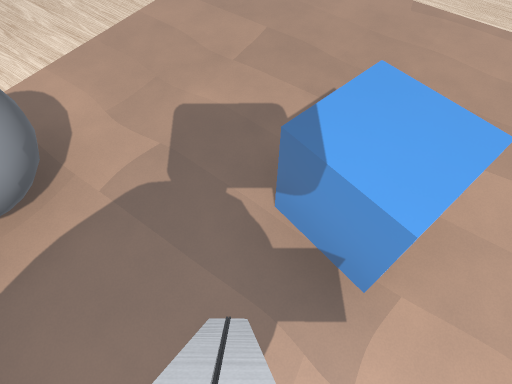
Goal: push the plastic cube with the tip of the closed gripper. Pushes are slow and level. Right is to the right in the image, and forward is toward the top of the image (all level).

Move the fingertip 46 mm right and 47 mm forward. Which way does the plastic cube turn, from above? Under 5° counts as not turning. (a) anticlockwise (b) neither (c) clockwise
b

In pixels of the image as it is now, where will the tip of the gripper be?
(349, 201)
